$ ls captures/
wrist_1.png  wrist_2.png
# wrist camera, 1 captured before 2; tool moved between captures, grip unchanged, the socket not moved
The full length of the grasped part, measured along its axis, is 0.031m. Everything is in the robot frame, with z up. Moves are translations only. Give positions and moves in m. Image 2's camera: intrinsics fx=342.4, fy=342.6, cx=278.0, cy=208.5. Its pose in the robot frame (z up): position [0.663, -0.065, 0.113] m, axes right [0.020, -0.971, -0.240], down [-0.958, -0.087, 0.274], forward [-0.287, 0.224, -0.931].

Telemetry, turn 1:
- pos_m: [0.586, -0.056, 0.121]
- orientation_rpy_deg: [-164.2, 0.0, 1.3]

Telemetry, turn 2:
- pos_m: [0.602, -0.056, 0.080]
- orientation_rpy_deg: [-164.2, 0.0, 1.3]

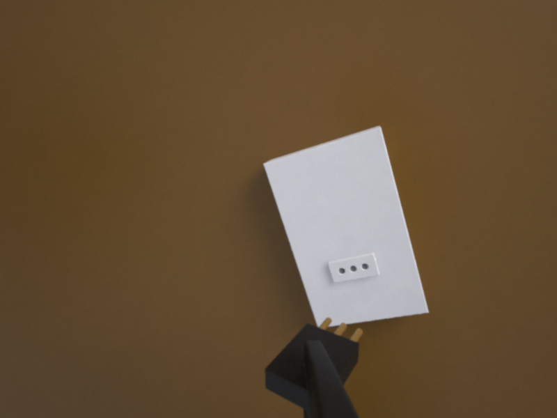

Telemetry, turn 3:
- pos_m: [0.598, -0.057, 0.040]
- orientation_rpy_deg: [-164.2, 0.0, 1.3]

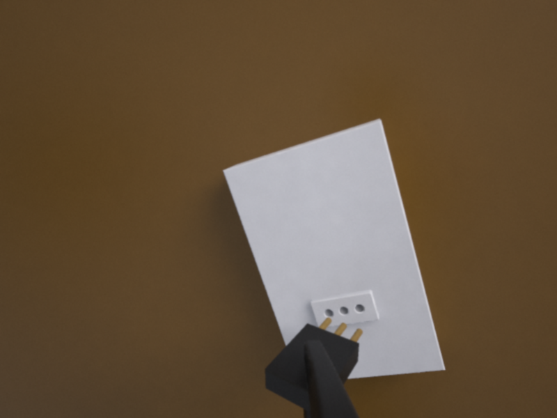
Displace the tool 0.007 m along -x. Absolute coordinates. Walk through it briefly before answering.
Now at [0.598, -0.057, 0.040]
Move by [-0.007, 0.000, 0.000]
x: 0.598 - 0.007 = 0.591
y: -0.057 + 0.000 = -0.057
z: 0.040 + 0.000 = 0.040
Answer: [0.591, -0.057, 0.040]
